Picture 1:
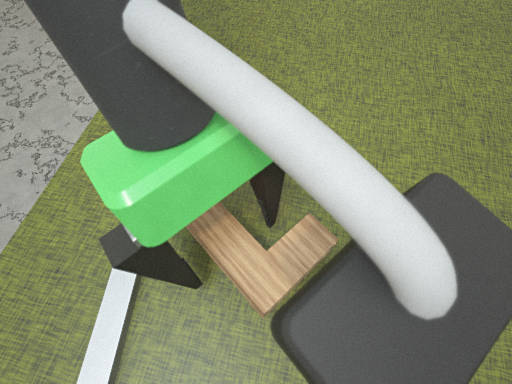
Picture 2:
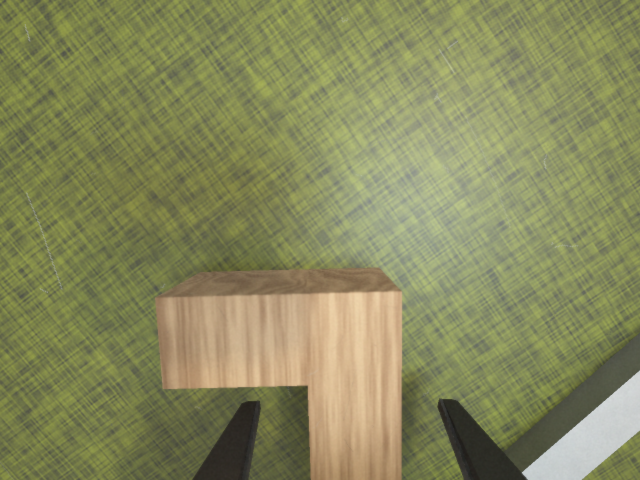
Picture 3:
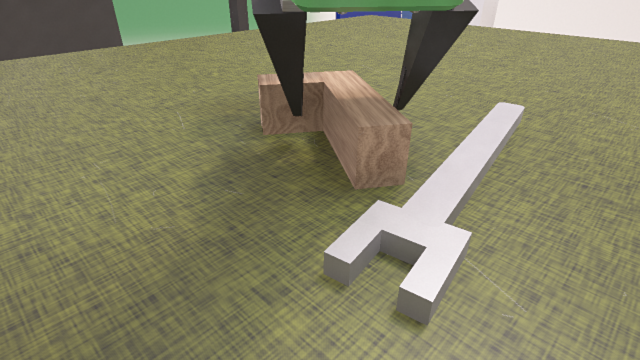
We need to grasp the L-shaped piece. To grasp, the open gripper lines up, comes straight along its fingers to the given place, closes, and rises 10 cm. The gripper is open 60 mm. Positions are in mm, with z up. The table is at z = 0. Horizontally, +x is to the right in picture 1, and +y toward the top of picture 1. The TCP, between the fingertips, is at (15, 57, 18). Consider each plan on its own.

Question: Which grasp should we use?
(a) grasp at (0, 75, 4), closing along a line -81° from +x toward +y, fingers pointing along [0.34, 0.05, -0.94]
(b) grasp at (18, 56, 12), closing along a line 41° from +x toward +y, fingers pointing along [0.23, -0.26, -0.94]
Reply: (b)

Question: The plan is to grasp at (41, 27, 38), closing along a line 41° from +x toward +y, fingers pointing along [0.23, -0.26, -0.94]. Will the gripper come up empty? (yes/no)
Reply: yes

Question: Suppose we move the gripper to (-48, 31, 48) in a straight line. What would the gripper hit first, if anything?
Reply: The L-shaped piece

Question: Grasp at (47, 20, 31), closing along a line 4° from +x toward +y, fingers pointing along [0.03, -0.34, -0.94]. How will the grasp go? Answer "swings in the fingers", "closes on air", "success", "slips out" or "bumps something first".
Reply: slips out

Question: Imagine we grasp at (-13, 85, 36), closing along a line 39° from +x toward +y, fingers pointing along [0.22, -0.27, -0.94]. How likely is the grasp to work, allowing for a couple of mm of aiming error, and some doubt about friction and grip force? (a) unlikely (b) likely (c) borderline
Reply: c

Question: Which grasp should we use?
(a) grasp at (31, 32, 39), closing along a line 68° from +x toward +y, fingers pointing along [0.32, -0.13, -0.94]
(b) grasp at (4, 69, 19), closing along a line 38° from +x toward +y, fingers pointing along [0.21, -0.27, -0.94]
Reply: (b)

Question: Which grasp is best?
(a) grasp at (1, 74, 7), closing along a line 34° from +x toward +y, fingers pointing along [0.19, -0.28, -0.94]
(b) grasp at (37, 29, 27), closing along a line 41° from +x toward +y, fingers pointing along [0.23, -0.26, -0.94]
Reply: (a)

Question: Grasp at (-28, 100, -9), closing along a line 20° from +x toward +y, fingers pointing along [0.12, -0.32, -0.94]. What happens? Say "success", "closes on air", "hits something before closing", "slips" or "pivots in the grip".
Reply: hits something before closing
